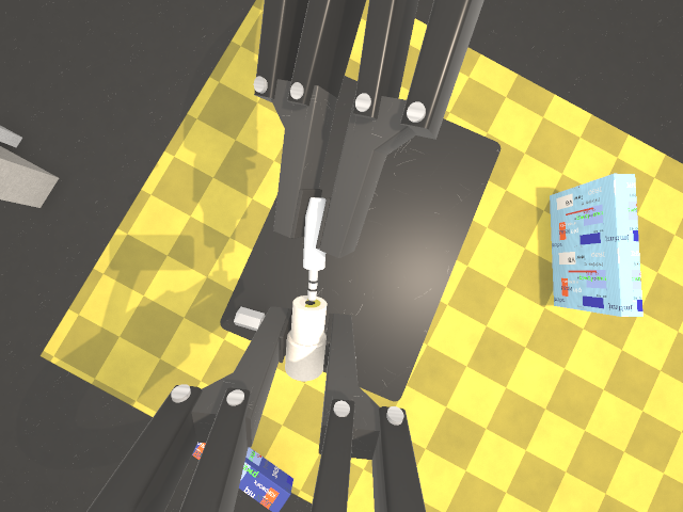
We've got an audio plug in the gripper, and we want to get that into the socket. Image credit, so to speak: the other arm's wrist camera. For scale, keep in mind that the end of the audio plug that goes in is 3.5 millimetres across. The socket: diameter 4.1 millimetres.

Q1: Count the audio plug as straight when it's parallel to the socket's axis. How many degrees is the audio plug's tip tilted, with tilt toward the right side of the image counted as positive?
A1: 2°
